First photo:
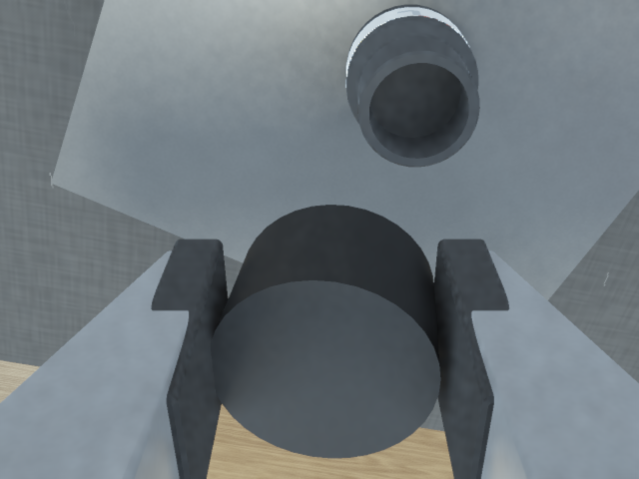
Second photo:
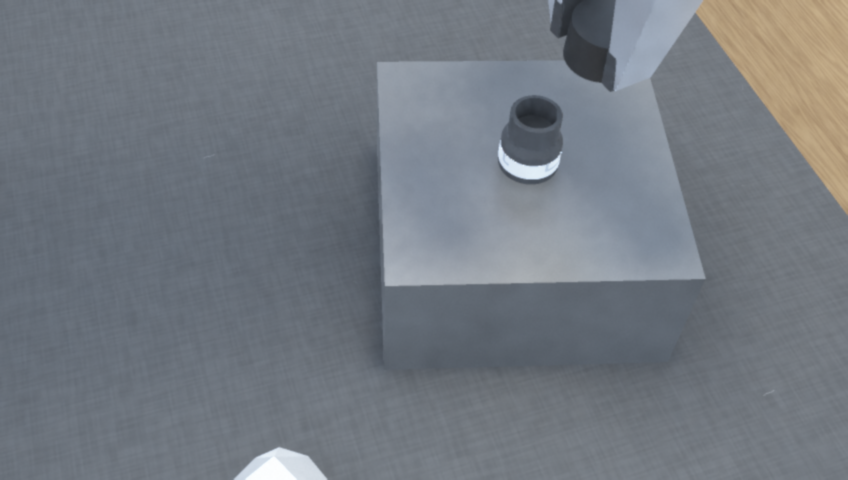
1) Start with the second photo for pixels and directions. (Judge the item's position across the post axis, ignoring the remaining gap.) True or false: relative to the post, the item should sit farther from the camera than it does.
True

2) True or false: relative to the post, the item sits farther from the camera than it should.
False

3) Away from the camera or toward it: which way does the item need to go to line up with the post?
away

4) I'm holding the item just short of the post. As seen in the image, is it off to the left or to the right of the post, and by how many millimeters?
To the right, 21.2 mm

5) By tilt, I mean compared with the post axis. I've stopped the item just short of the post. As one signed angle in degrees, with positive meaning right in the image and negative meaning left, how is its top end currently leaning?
2.6°

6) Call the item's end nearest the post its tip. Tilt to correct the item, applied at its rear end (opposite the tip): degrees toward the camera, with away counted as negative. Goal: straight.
-3.0°
